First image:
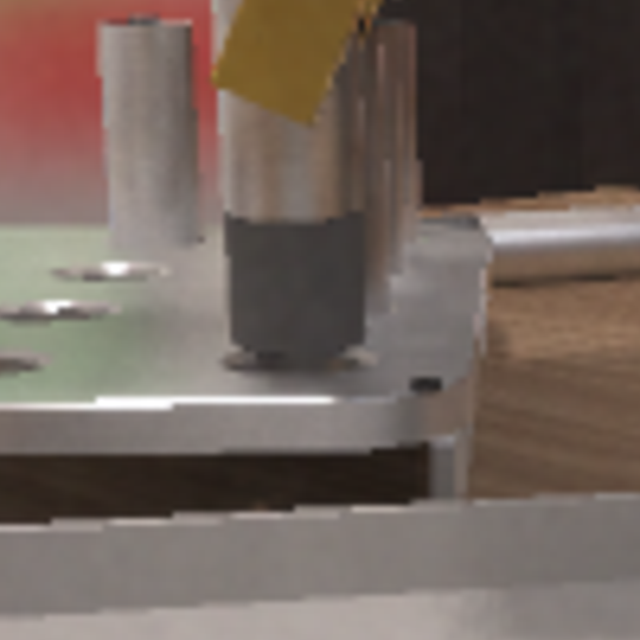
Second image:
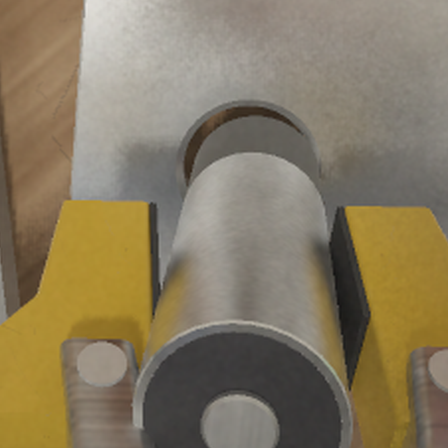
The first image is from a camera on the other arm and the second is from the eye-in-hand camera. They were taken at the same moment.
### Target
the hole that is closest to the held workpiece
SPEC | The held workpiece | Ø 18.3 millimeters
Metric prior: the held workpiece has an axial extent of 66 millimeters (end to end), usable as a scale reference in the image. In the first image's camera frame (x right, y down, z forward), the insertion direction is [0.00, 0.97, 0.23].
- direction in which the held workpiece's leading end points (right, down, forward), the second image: [0.18, -0.23, 0.96]
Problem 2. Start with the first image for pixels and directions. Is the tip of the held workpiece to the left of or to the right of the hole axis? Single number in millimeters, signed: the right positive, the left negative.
0.1
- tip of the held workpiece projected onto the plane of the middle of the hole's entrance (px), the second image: (254, 170)
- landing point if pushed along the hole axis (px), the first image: (299, 358)
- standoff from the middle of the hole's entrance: 2.6 mm
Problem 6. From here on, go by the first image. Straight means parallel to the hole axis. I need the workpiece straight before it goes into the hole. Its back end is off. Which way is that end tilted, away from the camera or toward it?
Toward the camera.
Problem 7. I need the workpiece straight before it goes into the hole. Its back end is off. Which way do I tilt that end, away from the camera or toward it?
Away from the camera.
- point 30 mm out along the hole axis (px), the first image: (290, 135)
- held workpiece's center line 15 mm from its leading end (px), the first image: (294, 230)
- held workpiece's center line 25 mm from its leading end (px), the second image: (251, 240)
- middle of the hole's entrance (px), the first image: (299, 360)
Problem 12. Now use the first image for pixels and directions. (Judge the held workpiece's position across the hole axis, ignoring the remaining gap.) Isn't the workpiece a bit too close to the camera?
No
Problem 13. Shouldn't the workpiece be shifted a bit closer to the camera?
Yes
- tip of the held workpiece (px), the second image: (255, 175)
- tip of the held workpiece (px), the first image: (298, 339)
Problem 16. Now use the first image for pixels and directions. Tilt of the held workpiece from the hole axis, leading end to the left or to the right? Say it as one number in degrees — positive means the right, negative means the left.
0
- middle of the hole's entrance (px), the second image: (248, 169)
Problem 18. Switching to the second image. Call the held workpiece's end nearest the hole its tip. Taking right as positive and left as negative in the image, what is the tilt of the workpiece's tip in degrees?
5°
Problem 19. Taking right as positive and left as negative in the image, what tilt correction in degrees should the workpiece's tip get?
-5°
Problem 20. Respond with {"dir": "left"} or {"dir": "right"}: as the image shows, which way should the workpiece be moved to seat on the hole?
{"dir": "left"}
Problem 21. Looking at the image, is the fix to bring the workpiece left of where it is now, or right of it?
The fix is to bring it left.
